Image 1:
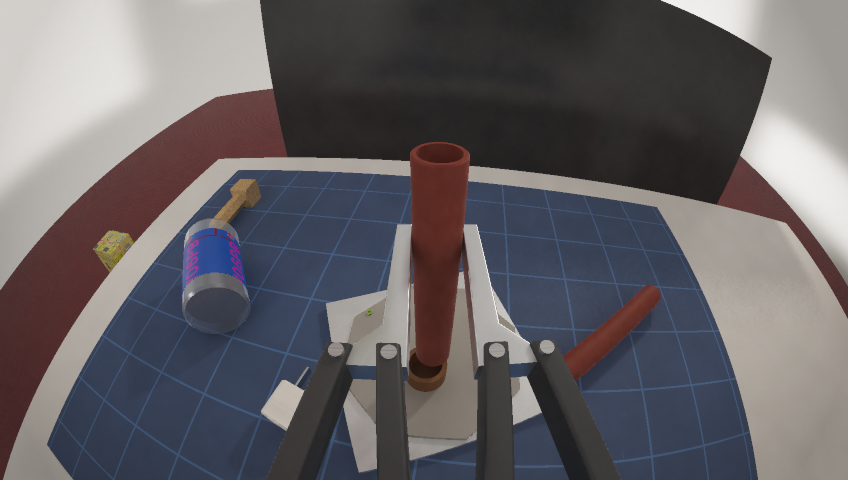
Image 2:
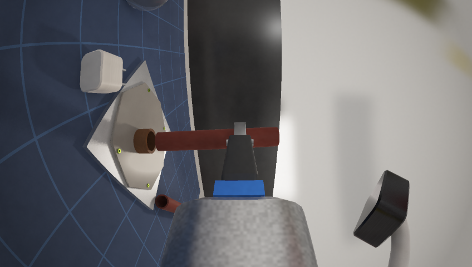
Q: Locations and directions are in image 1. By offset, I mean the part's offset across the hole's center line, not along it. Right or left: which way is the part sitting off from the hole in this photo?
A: right
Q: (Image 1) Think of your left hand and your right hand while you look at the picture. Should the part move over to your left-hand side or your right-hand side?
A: It should move over to the left-hand side.
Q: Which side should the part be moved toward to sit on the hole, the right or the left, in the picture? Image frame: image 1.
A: left
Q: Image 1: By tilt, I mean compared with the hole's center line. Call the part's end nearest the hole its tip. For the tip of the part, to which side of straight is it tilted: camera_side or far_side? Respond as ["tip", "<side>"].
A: ["tip", "camera_side"]
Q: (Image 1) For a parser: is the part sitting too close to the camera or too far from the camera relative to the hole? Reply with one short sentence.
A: It is too far from the camera.
